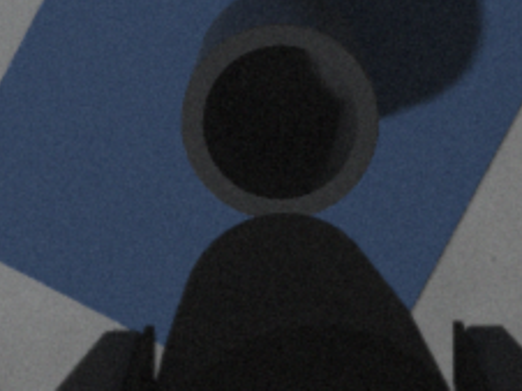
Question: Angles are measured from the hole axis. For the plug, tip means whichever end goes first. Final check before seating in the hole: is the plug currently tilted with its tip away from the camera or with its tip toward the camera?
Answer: It is tilted with its tip 3° toward the camera.
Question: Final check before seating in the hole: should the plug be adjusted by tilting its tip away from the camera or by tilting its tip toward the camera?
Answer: It should be adjusted by tilting its tip 3° away from the camera.
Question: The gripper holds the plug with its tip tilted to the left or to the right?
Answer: The tip is tilted to the left.
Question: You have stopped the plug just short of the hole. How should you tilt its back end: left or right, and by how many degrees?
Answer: Left, 5°
